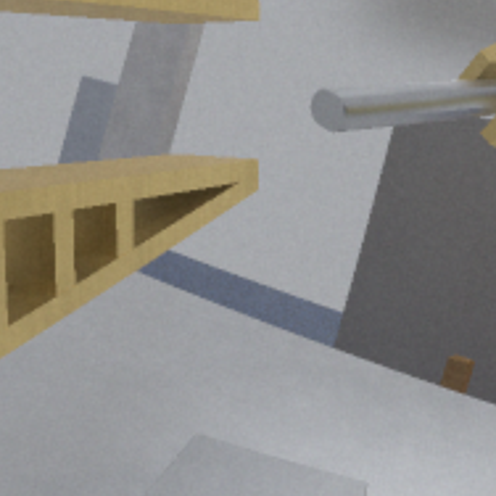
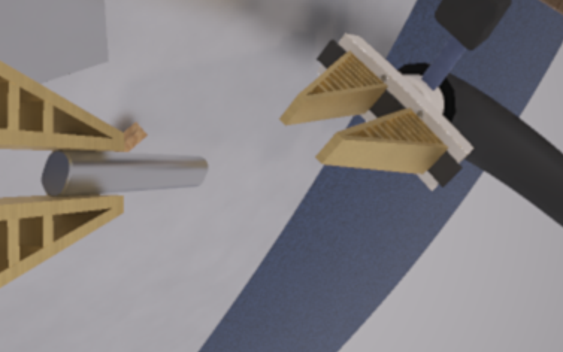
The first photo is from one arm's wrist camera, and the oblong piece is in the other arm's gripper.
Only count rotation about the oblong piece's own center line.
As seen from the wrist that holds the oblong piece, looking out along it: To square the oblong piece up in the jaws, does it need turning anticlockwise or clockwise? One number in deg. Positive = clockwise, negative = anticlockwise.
-25
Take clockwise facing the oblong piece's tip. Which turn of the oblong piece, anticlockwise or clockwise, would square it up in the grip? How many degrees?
25° clockwise
